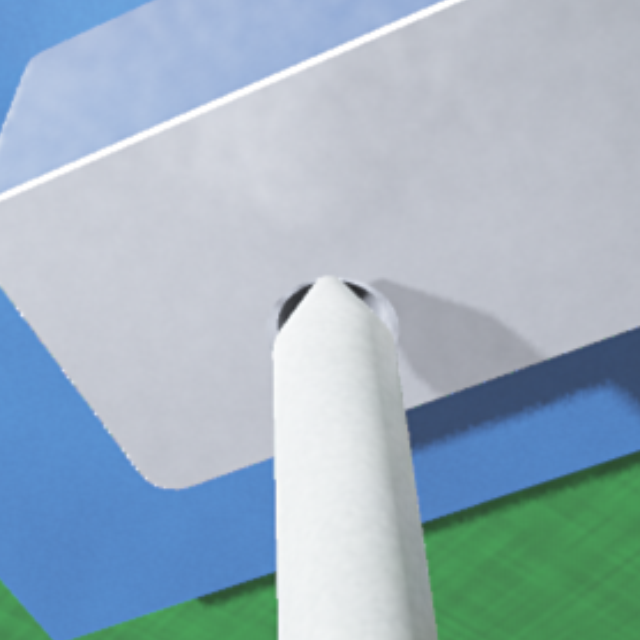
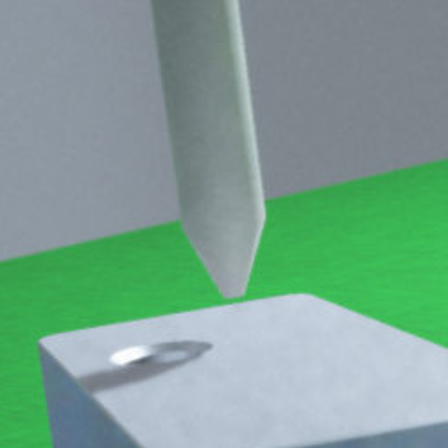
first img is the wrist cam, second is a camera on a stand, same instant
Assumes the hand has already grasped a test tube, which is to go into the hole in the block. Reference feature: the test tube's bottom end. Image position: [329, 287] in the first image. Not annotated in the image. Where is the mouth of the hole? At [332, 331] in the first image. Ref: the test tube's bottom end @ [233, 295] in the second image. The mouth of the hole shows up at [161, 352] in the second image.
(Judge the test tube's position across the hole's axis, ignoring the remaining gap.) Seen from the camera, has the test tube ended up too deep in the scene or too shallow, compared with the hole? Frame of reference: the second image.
Too shallow
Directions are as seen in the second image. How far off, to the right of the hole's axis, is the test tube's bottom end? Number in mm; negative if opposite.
10.5
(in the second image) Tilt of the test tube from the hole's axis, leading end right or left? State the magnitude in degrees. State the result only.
1 degree right
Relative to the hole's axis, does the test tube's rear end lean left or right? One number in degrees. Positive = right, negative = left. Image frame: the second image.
-1
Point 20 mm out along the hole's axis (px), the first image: [337, 466]
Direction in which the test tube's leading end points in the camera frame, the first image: [-0.02, -0.54, 0.84]
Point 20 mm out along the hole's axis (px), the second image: [142, 206]
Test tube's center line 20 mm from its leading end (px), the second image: [213, 146]
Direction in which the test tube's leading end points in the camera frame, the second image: [0.16, 0.96, 0.21]
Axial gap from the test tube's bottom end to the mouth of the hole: 6.7 mm
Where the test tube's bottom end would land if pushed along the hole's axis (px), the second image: [239, 344]
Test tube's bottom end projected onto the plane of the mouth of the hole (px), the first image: [327, 247]
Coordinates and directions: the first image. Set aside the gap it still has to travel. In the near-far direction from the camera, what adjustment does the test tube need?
Move it farther from the camera.
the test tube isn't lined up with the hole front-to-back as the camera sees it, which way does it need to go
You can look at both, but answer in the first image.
back, away from the camera
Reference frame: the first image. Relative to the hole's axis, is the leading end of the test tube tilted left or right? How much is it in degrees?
1 degree left
